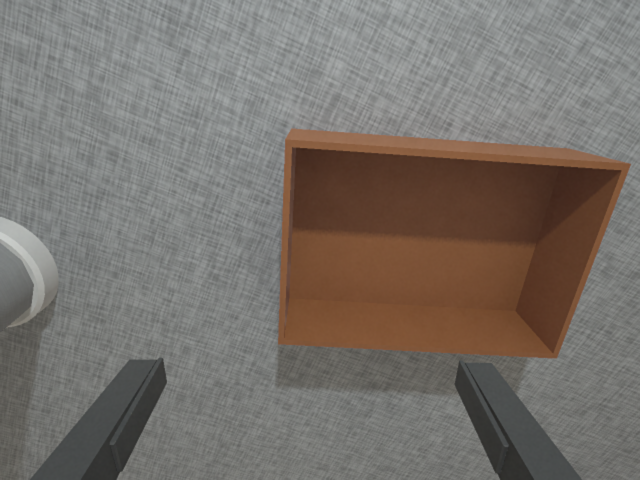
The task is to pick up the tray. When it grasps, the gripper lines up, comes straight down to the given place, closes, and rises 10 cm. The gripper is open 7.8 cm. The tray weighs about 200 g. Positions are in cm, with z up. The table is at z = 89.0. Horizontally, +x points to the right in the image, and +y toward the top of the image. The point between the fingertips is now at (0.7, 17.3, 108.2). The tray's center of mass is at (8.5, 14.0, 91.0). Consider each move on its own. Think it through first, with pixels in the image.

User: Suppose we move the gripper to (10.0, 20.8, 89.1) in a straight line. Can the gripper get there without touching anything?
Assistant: Path of the gripper's tip: (311, 371) to (445, 140)
Height above the table: 19.2 cm to 0.1 cm
After 16.3 cm, a finger hits the tray at (520, 162).
Answer: No

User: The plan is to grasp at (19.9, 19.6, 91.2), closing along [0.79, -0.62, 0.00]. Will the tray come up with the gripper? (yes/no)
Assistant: Open fingertips: (565, 125) and (636, 198)
Their height above the table: 2.2 cm
Way in: clear.
The fingers overlap it by 3.6 cm from their tips.
They only catch its edge, so the first finger pushes it aside.
Answer: no

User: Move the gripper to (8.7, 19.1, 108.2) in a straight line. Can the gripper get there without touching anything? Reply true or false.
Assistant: Path of the gripper's tip: (311, 371) to (629, 310)
Height above the table: 19.2 cm to 19.2 cm
Nothing is in the way.
Answer: true
